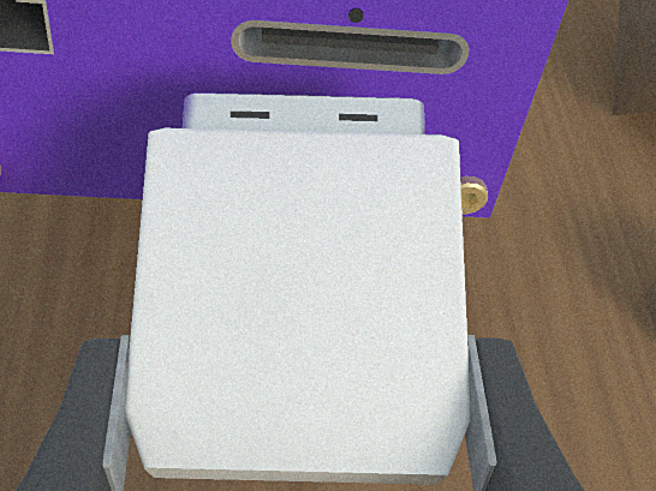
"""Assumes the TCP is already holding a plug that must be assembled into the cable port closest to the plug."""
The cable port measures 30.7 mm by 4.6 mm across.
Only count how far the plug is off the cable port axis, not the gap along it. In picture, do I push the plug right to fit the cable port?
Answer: Yes

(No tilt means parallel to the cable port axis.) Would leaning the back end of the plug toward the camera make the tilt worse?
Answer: No

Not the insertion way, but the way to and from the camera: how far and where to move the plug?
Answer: 1.0 mm farther from the camera

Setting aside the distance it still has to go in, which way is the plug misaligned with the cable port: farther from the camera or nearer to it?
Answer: Nearer

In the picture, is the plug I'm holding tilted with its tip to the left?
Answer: No

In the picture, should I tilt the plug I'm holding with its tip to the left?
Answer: Yes

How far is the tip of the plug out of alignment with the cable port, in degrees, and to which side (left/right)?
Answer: 3 degrees, right

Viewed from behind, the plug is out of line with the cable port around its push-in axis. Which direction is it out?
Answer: Counterclockwise
